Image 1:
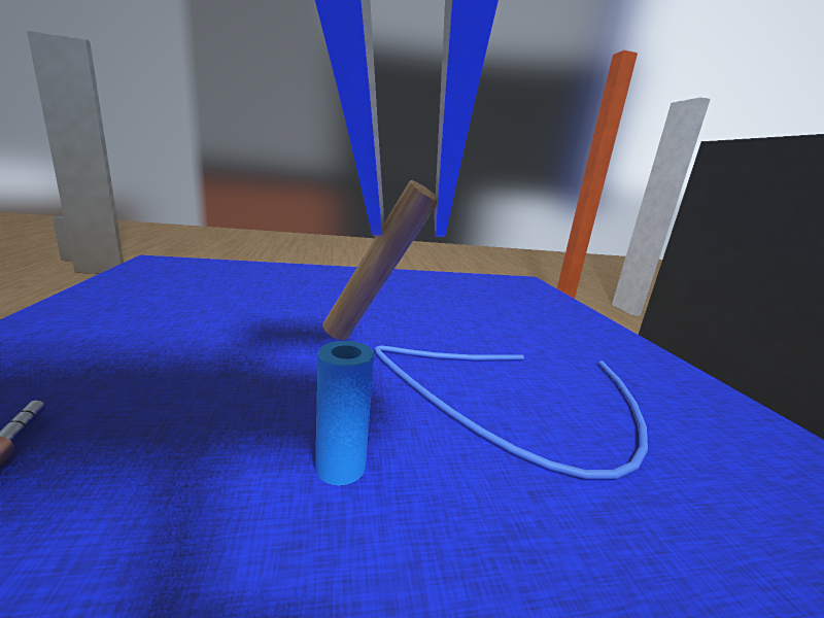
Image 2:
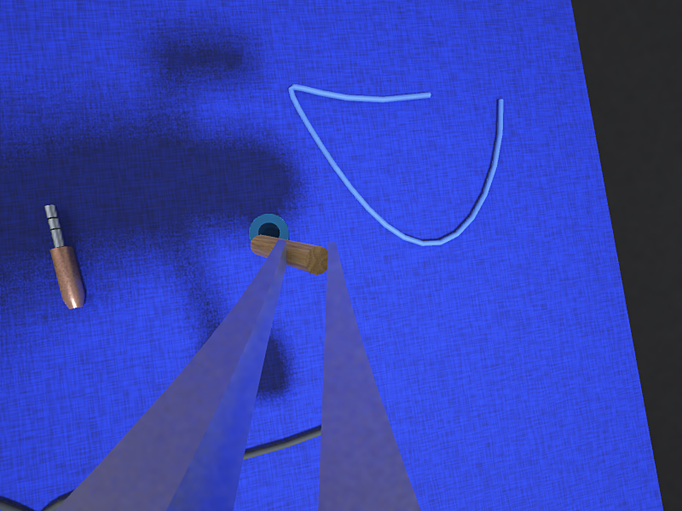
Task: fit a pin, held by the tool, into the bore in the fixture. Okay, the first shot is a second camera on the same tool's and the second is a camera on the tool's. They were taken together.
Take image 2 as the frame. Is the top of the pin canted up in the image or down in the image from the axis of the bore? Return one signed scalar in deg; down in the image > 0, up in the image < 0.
10
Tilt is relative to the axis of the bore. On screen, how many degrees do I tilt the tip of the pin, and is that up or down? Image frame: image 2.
10°, down
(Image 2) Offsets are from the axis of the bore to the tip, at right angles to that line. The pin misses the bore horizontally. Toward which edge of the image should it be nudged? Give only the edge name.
right
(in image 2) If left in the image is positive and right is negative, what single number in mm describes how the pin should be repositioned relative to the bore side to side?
-3.2 mm
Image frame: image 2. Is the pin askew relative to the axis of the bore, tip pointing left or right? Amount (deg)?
left, 26 degrees
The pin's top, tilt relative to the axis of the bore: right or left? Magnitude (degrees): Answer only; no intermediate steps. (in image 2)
right, 26 degrees
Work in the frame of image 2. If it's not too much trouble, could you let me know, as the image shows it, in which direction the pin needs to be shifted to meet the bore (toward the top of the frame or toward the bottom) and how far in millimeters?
Toward the top of the frame, 8.1 mm
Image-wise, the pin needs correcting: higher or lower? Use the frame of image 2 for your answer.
Higher
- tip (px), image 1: [336, 329]
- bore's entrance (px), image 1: [346, 352]
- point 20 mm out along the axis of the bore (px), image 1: [348, 304]
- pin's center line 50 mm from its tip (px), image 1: [408, 216]
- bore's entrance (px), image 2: [269, 232]
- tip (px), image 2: [260, 245]
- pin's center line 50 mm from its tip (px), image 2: [306, 257]
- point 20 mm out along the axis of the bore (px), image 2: [265, 227]
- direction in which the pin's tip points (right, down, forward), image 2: [-0.57, -0.12, 0.82]
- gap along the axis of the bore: 12.9 mm
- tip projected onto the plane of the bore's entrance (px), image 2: [262, 247]
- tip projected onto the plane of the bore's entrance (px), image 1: [335, 360]
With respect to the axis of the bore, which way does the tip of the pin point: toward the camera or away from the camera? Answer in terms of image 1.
away
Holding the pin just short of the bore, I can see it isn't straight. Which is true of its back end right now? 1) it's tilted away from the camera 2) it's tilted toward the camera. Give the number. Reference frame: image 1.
2
